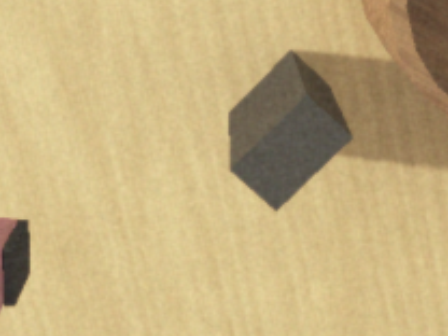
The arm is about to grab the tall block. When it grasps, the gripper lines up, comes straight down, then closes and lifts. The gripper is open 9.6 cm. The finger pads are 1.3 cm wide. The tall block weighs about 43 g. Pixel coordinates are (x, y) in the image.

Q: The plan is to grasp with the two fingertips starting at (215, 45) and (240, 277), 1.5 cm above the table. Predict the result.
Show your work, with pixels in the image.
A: Way in: clear.
The fingers overlap it by 4.9 cm from their tips.
They only catch its edge, so the first finger pushes it aside.
Answer: A finger catches its edge, and pushes it aside.
